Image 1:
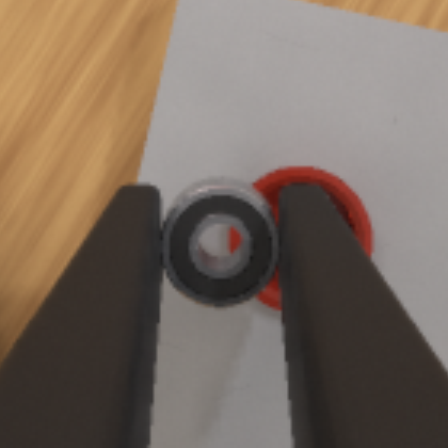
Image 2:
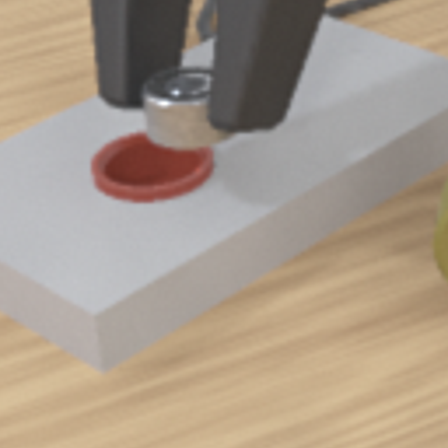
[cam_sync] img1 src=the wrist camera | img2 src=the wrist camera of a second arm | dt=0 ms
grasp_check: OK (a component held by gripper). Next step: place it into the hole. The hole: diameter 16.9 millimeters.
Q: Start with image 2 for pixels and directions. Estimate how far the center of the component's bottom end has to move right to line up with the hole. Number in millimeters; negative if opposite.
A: -7.8
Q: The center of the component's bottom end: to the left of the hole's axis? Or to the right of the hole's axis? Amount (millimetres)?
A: 7.8 mm right
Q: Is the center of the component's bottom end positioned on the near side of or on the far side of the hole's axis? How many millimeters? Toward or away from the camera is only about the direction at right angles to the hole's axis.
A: 9.2 mm to the near side
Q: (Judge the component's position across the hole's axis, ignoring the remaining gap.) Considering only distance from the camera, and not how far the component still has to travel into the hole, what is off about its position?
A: It is too close to the camera
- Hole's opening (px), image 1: [300, 240]
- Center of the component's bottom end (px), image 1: [219, 234]
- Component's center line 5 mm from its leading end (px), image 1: [220, 242]
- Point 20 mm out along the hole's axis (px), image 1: [308, 264]
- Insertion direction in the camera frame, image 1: [0.01, 0.10, 1.00]
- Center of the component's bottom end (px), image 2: [194, 127]
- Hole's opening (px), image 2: [151, 159]
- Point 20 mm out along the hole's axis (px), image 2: [139, 56]
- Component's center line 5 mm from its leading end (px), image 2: [191, 100]
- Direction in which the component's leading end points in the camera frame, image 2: [0.08, 0.89, 0.46]
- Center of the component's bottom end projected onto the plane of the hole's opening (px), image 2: [200, 180]
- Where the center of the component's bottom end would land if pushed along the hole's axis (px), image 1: [221, 224]
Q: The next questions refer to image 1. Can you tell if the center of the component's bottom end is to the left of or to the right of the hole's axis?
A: Left
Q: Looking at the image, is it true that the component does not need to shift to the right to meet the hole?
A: No
